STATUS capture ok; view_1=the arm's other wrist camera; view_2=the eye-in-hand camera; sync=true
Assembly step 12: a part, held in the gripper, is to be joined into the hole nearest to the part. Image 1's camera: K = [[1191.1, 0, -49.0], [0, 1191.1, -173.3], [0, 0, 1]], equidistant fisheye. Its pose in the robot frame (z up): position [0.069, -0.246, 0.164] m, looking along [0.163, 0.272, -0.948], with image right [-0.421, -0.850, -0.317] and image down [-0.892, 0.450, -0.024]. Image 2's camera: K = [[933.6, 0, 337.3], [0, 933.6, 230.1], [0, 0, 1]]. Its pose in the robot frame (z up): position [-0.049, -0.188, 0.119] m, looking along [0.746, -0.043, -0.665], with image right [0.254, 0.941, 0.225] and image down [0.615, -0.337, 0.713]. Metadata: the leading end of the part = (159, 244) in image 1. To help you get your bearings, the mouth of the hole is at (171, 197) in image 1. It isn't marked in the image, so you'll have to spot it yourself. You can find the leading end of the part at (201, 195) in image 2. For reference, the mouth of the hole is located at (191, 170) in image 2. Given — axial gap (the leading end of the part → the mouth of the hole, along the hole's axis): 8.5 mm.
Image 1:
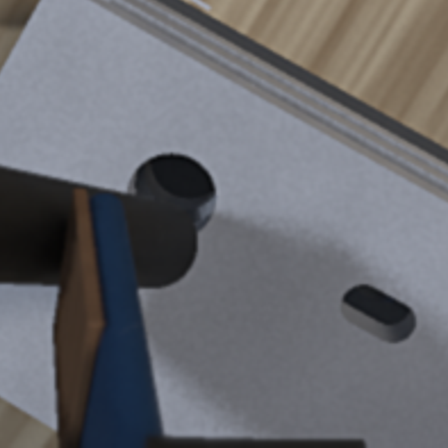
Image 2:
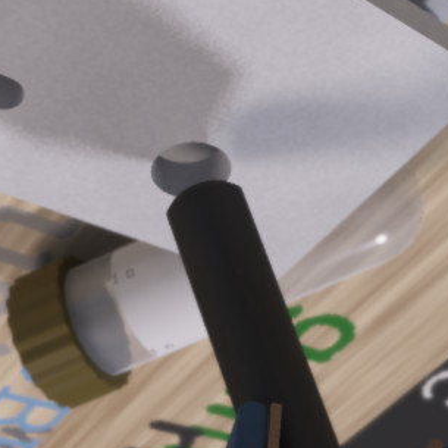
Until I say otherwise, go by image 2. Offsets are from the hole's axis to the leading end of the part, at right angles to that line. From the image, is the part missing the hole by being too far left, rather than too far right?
No
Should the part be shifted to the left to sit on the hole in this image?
Yes
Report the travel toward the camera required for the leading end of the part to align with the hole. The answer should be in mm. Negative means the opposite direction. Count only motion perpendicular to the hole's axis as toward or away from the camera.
-3.9
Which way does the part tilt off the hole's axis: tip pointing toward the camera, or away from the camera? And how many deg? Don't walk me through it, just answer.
18 degrees toward
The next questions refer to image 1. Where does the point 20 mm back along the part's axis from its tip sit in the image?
(91, 236)
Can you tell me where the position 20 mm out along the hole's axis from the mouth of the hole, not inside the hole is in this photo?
(151, 236)
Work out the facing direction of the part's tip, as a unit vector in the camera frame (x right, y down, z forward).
[0.51, 0.35, 0.79]
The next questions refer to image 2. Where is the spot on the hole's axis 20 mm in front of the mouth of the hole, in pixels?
(204, 282)
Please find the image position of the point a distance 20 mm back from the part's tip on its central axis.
(251, 331)
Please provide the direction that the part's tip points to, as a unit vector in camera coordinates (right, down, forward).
[-0.36, -0.88, 0.32]
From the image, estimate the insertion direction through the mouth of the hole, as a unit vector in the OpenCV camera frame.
[-0.18, -0.76, 0.63]
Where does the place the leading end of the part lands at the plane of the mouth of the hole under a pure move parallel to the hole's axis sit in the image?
(196, 150)
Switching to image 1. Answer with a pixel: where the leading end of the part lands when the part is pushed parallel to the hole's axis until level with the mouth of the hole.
(167, 227)
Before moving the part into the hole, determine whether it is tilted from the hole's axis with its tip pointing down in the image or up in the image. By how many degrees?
16 degrees down
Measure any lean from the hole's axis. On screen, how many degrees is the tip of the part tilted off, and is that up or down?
16°, down
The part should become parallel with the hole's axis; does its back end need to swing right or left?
Right
